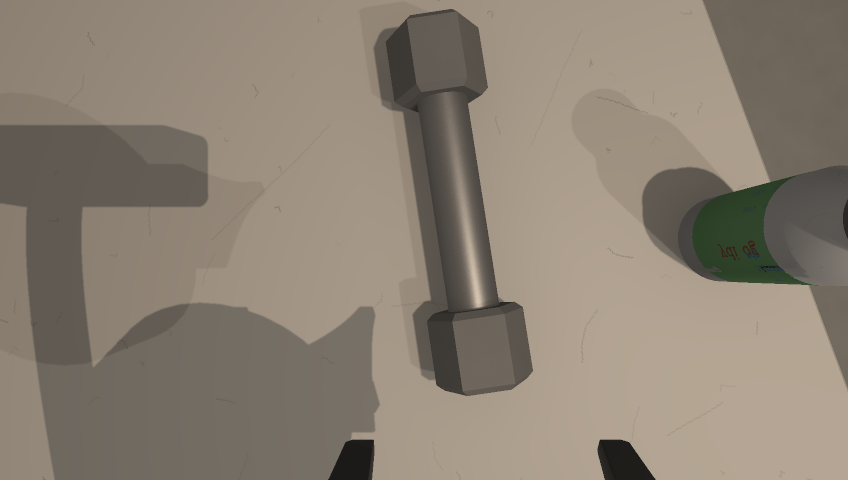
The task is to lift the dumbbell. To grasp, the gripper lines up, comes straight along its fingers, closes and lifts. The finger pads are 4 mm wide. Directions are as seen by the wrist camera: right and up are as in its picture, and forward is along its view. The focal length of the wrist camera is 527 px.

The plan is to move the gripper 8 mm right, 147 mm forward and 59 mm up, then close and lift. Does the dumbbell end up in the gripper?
Yes.

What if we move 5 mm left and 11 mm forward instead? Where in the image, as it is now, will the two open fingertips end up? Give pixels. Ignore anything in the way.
(356, 424) and (557, 424)

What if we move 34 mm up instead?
(374, 271) and (598, 270)

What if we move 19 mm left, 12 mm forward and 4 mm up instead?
(295, 407) and (494, 406)

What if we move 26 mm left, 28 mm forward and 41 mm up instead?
(280, 237) and (456, 236)
